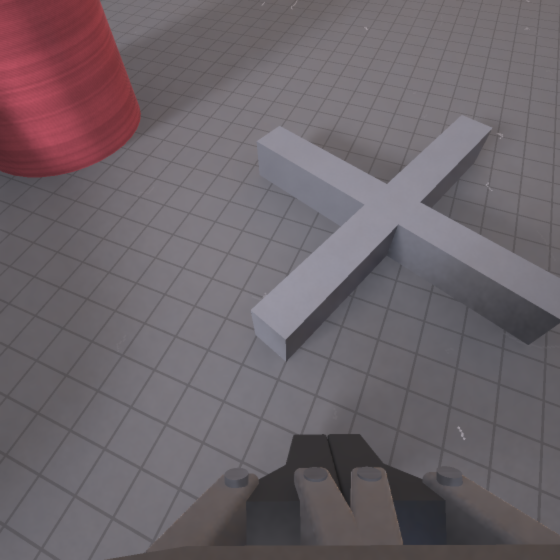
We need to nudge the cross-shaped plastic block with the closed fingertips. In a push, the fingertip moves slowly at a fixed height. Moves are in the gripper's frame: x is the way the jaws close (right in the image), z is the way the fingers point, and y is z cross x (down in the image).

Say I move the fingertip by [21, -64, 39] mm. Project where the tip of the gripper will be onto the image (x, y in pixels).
[367, 239]

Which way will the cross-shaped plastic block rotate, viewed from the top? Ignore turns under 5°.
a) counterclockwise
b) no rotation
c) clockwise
c

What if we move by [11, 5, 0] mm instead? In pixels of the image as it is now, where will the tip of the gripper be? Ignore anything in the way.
[370, 482]

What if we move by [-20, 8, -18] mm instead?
[241, 545]
